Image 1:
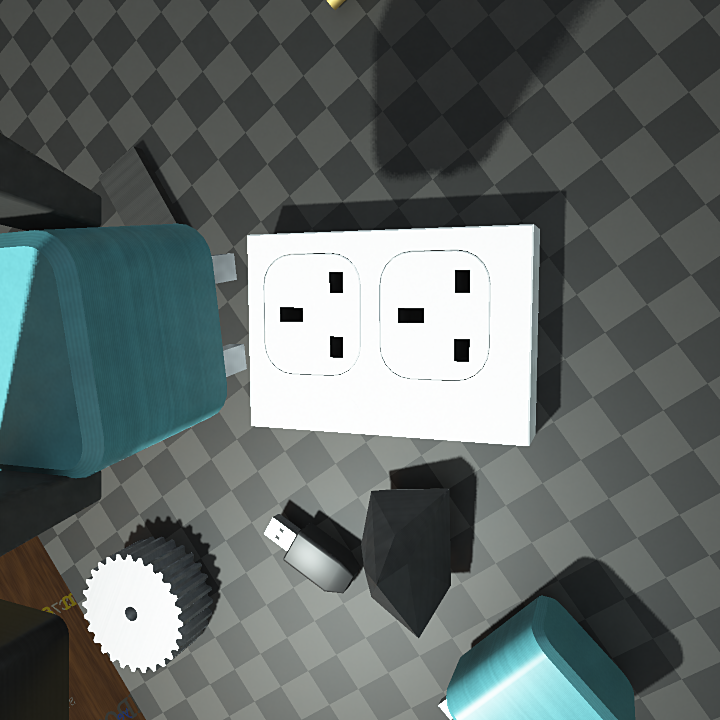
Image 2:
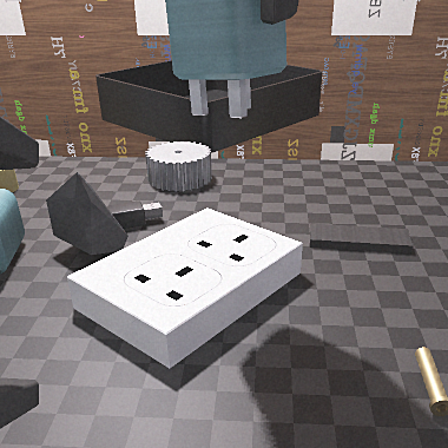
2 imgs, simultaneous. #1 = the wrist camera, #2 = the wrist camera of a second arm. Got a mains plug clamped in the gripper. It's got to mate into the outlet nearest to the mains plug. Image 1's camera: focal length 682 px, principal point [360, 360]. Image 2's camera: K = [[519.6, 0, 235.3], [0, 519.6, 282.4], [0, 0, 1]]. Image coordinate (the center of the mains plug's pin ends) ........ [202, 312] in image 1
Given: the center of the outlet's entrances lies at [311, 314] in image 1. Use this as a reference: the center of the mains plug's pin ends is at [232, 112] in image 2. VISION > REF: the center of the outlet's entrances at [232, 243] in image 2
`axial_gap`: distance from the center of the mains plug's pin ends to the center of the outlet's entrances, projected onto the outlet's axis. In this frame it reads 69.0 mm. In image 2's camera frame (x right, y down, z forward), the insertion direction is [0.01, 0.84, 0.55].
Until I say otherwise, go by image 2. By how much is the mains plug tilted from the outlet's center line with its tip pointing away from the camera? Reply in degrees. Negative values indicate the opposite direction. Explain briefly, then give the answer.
If it were straight, the mains plug would be seen about 75° from end-on
It's seen about 81° from end-on
Its tail end leans 81 - 75 = 6° further from the camera, so its tip points nearer to the camera
So: -6

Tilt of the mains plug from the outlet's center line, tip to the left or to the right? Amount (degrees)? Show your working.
Tip at [232, 112]
30 mm back along its center line: [227, 39]
If it were straight, that would be at [231, 39]
The difference has a component of 4.0 px to the left
At about 2.37 px/mm, that's 4.0 / 2.37 = 1.7 mm
Its tail end leans asin(1.7 / 30) = 3° that way, so its tip points to the right
So: 3° right

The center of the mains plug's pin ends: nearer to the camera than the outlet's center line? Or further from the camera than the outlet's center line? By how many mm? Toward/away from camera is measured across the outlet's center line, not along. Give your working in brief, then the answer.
Image 2: tip at [232, 112], outlet at [232, 243]
Image 1: tip at [202, 312], outlet at [311, 314]
Let g be the gap along the axis, d the offset away from image 2's camera, and s the offset to the right in image 2
s ≈ 1.0 mm
In image 2 it looks 58.9 mm out along the axis: 0.87 g + 0.48 d = 58.9
In image 1 it looks -2.6 mm across the axis (down is positive): 0.59 d - 0.81 s = -2.6
Solving: g = 69.4 mm, d = -3.0 mm
So: 3.0 mm nearer
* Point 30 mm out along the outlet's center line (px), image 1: [270, 317]
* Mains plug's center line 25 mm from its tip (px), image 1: [133, 329]
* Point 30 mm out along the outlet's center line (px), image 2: [231, 190]
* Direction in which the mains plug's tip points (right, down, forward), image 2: [0.07, 0.89, 0.45]
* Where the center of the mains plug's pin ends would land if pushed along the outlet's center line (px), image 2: [233, 246]
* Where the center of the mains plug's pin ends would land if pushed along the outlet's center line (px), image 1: [315, 306]

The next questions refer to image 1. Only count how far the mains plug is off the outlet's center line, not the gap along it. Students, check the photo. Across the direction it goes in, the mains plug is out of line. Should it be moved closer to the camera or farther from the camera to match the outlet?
Farther

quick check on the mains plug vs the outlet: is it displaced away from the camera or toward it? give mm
toward the camera, 1.8 mm
